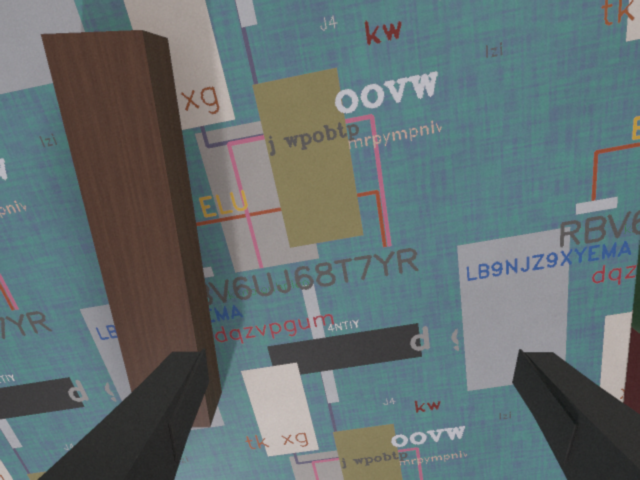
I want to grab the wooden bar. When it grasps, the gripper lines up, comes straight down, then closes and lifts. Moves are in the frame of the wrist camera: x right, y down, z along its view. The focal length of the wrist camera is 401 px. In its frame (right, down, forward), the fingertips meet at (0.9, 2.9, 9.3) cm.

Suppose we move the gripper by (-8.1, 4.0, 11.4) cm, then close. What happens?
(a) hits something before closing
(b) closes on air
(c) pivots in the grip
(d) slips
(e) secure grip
e

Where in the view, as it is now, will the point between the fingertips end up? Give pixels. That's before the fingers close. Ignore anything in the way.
(181, 373)
